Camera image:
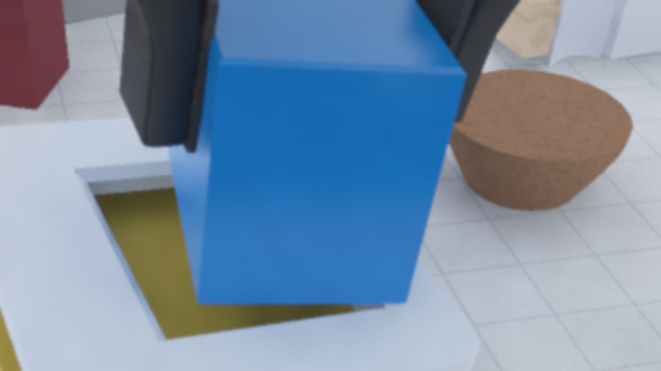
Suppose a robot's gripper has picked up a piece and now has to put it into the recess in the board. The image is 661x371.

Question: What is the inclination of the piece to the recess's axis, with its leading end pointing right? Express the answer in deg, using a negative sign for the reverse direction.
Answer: +0.1
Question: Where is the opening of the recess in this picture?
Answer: [220, 234]
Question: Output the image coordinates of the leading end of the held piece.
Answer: [277, 225]
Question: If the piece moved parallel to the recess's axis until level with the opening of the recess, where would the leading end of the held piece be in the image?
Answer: [277, 229]
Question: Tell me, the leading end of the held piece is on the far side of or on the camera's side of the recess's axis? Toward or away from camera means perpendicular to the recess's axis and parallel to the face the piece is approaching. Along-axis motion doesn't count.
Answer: Far side
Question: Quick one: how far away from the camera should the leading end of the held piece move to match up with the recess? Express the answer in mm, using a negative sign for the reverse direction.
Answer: -4.1
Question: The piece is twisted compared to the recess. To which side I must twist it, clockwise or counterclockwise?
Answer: Counterclockwise
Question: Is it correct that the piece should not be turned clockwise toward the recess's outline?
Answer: Yes
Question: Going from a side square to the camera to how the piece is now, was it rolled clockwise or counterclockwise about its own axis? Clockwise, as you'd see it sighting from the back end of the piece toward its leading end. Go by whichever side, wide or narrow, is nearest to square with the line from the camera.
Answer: Counterclockwise
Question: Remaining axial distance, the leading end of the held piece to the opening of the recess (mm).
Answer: 0.8 mm
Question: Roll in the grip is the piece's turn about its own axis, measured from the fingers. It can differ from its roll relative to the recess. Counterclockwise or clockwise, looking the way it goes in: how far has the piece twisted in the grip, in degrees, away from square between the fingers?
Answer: clockwise, 12.5 degrees
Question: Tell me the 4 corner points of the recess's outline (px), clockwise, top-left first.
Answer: [85, 172], [261, 157], [370, 302], [167, 332]
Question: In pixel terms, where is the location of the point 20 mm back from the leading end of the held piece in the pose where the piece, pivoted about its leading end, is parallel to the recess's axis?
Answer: [292, 123]
